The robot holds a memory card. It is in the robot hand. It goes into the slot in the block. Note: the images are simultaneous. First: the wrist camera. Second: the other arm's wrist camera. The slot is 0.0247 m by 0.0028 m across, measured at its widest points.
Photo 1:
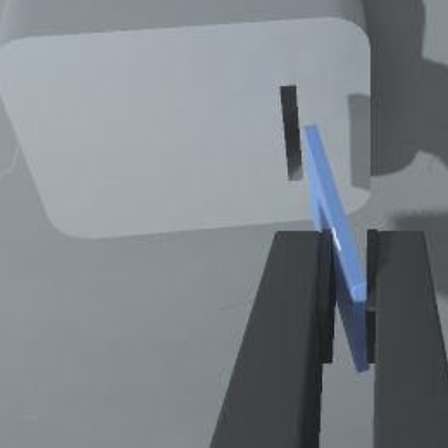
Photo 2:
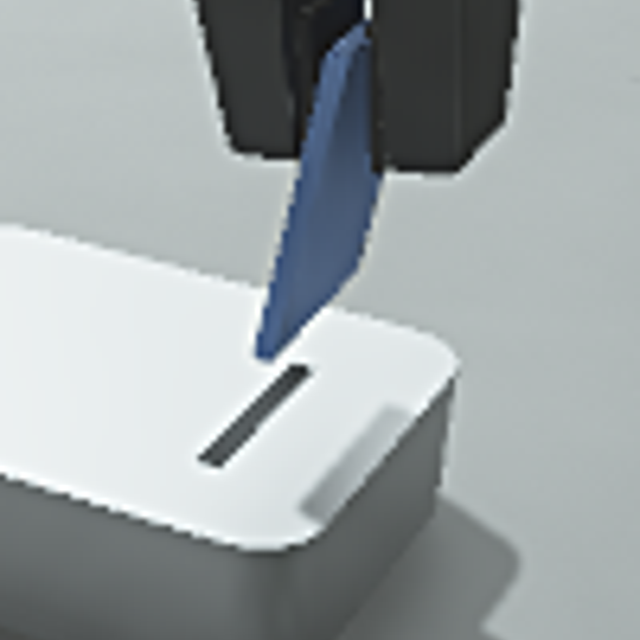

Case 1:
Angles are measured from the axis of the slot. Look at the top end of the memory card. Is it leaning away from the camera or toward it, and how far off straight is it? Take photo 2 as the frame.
Toward the camera, 3 degrees
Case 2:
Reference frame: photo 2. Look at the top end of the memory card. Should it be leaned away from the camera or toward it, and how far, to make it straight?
Away from the camera, 3 degrees
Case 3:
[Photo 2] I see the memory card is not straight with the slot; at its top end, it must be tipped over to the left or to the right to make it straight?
It must be tipped to the left.
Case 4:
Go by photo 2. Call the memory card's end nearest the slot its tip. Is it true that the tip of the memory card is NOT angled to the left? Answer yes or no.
no
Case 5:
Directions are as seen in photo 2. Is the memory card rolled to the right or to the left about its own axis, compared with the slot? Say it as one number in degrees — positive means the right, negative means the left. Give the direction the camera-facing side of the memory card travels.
1
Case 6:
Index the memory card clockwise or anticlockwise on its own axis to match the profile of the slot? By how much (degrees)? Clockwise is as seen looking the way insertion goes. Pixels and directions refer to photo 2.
Clockwise, 1 degree
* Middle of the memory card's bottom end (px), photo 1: [314, 172]
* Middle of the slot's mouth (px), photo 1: [292, 135]
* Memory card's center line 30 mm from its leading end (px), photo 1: [358, 320]
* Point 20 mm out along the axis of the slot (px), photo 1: [298, 223]
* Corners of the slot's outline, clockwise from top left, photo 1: [279, 86], [295, 85], [303, 180], [288, 181]
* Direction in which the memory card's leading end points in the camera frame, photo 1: [-0.28, -0.70, 0.66]
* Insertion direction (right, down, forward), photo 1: [-0.13, -0.71, 0.69]
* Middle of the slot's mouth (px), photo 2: [257, 413]
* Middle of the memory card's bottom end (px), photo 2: [306, 313]
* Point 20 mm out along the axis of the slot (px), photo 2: [275, 228]
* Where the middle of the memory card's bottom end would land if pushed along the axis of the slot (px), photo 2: [296, 413]
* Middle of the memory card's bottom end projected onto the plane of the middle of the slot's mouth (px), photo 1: [309, 126]
